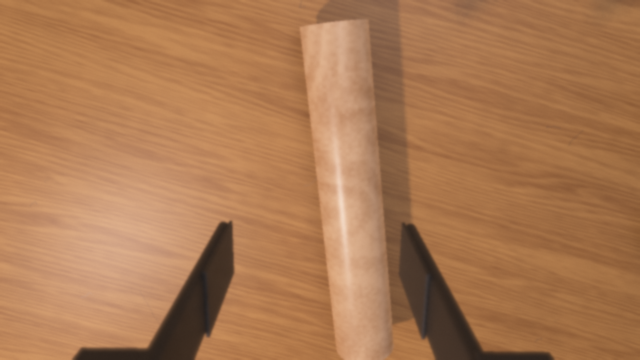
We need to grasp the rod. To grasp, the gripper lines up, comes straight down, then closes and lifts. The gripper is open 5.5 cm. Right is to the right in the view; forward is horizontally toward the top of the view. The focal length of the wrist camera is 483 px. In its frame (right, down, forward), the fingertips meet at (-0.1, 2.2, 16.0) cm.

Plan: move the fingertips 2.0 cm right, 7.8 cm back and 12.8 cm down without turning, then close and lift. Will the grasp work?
Yes.

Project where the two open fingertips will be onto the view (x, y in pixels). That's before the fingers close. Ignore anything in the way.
(305, 280) and (392, 281)

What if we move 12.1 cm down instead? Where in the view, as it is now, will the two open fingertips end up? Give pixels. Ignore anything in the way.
(269, 162) and (365, 164)

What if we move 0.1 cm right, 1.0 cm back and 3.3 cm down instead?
(250, 236) and (387, 238)

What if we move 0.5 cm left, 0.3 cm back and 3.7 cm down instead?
(236, 218) and (372, 220)
